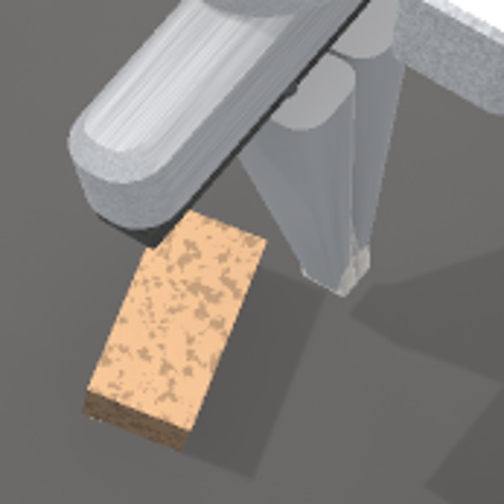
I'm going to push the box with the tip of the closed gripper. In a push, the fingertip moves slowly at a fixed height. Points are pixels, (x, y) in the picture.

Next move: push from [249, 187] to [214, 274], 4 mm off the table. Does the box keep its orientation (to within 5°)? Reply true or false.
true
